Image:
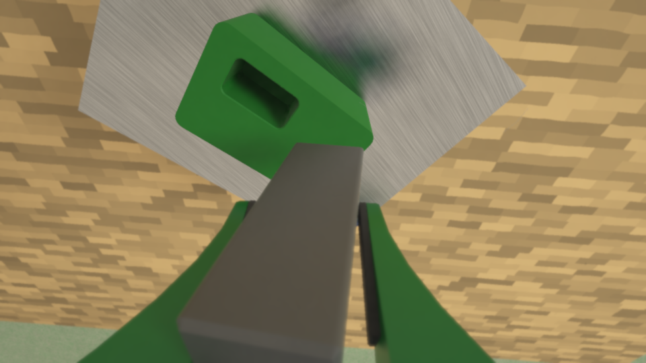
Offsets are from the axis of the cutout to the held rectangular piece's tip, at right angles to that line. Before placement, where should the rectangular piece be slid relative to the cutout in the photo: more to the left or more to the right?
It should be slid more to the left.

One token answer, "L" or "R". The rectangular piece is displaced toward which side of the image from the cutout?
R

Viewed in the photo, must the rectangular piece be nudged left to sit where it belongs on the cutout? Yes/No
Yes

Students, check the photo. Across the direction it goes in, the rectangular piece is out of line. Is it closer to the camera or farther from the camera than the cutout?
Farther

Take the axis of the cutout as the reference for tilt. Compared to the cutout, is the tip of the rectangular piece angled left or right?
Right.

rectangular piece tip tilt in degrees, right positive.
9

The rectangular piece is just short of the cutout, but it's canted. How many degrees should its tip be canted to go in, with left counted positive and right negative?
+9°

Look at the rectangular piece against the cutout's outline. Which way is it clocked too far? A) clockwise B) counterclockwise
B

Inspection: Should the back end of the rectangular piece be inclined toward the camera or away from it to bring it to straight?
The back end should be inclined 3° away from the camera.

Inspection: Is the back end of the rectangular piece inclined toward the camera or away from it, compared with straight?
The back end is inclined 3° toward the camera.
